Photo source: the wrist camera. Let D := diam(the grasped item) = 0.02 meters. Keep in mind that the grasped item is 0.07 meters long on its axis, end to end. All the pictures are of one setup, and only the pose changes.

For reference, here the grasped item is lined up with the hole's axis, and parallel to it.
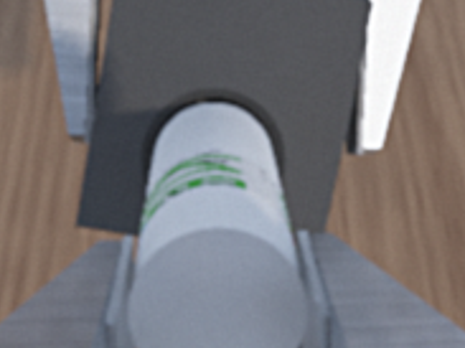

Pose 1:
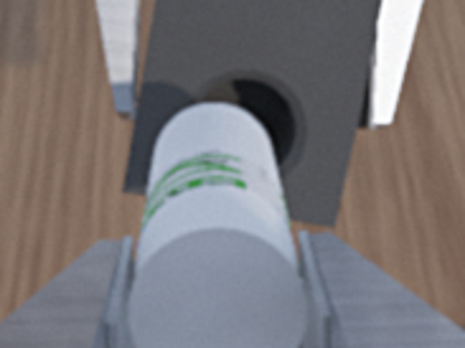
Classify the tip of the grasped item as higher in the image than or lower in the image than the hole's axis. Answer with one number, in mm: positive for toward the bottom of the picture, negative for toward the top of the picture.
-1.5

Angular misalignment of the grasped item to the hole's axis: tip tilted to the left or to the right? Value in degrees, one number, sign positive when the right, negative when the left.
+1.0

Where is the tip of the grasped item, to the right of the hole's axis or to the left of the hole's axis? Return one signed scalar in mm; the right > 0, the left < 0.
-6.7

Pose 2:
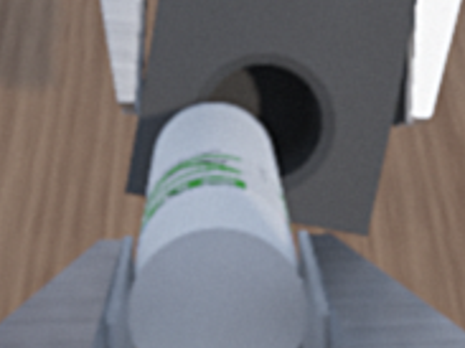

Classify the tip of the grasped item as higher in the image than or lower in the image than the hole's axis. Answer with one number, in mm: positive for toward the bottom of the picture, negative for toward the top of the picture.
+5.9

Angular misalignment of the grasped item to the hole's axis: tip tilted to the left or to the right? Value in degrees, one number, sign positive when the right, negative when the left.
-0.3

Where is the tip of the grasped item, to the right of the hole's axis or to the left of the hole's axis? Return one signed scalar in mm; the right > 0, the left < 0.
-8.6

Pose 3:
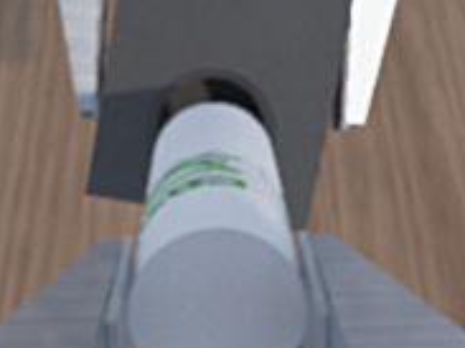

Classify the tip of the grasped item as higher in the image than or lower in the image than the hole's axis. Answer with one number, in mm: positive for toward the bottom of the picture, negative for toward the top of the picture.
+0.1

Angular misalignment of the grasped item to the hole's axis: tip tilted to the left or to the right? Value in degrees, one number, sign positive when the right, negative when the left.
+0.3

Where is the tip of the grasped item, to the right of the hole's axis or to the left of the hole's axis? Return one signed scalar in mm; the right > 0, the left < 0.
+0.3
